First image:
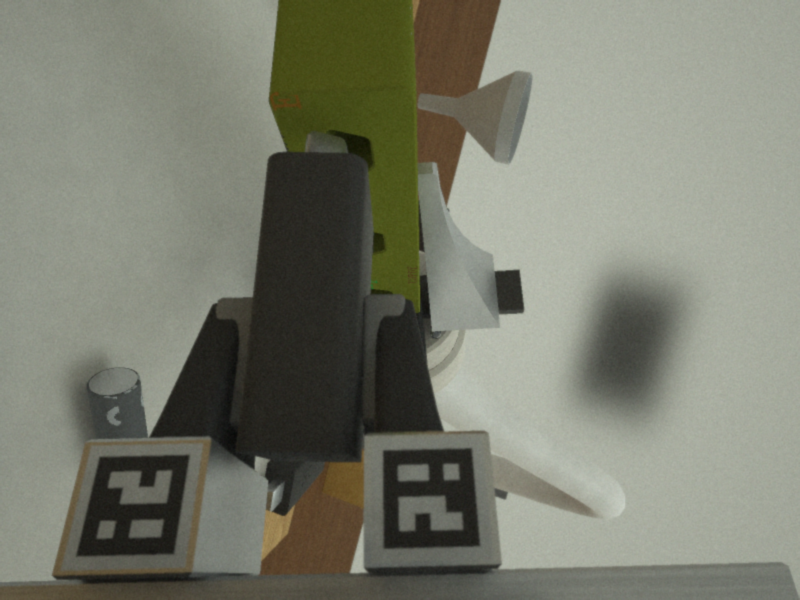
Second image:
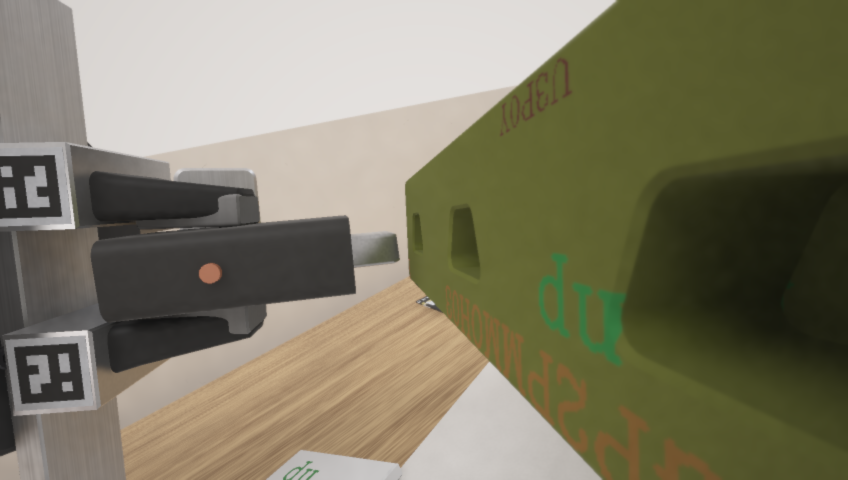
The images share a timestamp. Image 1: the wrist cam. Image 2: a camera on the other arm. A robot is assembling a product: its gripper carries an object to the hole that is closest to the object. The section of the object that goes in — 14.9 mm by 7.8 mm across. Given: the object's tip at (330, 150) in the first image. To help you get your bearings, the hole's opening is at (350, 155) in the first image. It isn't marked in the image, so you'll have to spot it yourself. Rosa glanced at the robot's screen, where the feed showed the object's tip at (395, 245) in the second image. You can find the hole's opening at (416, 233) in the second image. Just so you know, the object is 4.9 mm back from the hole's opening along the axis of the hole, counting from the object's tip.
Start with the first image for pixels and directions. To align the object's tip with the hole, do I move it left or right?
right
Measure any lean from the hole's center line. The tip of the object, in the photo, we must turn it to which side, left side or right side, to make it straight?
left
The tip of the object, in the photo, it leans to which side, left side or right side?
right
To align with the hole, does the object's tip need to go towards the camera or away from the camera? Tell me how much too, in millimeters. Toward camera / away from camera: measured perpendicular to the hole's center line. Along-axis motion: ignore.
away, 8 mm
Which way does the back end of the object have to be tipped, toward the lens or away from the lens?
Toward the lens
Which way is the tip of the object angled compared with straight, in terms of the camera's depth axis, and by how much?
Toward the camera, 3°
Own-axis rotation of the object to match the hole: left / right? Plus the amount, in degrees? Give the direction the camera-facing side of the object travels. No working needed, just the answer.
left, 3 deg
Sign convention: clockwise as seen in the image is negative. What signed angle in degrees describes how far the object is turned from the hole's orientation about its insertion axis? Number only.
-3
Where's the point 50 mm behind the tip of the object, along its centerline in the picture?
(312, 384)
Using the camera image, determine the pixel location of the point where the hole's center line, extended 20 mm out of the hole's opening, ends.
(349, 231)
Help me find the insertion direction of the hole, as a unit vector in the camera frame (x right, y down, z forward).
[-0.02, -0.92, 0.39]
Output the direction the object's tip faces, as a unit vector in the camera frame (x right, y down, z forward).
[0.02, -0.94, 0.34]
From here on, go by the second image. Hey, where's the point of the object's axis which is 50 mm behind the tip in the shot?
(194, 265)
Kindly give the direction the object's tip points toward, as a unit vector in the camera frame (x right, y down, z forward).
[0.97, -0.10, 0.22]
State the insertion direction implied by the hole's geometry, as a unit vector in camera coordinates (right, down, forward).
[0.98, -0.05, 0.17]
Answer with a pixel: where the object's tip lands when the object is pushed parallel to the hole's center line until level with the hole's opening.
(412, 244)
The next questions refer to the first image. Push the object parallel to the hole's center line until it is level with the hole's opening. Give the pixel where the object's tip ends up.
(331, 132)
